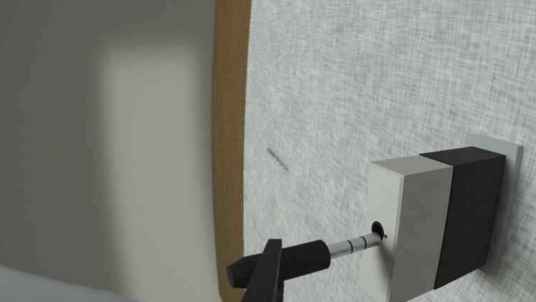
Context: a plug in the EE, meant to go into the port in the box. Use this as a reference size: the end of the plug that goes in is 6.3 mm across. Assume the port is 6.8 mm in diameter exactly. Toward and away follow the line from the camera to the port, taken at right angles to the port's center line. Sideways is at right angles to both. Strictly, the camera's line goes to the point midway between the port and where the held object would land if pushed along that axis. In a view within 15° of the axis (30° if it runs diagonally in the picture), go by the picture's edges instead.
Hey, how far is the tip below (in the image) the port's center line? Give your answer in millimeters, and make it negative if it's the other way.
3.3
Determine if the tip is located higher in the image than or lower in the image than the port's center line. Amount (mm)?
Lower, 3.3 mm
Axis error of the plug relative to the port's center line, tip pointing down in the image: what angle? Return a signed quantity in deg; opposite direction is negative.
-0.9
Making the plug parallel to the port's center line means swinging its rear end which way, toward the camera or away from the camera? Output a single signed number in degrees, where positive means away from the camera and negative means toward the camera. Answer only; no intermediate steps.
2.1
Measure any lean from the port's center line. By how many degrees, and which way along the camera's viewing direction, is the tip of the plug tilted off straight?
2.1° away from the camera
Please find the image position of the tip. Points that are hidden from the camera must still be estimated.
(377, 238)
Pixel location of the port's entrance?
(377, 231)
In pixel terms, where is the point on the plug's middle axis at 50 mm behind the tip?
(279, 265)
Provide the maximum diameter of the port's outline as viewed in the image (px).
14 px
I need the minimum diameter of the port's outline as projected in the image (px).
8 px
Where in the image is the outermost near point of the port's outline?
(381, 229)
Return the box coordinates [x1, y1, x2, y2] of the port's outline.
[373, 223, 382, 238]
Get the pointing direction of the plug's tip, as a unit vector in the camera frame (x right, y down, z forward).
[0.86, -0.09, 0.51]
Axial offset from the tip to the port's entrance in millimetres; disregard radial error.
0.2 mm
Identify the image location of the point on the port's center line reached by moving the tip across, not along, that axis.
(377, 231)
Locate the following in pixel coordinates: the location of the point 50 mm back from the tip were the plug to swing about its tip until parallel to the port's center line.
(277, 264)
